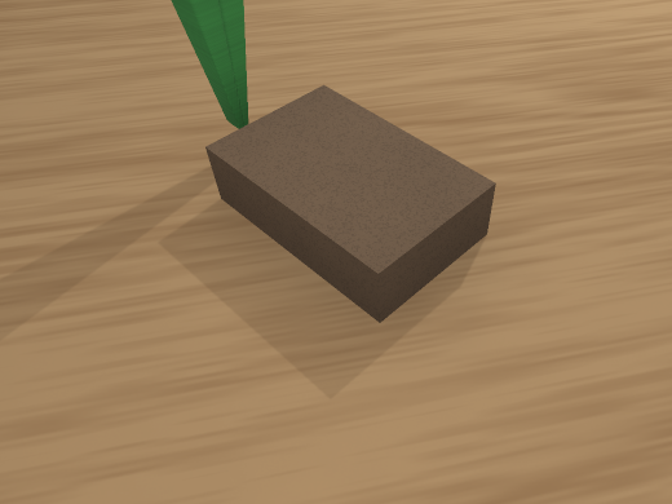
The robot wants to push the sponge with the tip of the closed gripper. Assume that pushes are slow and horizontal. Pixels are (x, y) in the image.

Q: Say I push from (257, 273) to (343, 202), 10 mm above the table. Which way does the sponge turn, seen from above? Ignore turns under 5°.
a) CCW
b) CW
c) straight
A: c
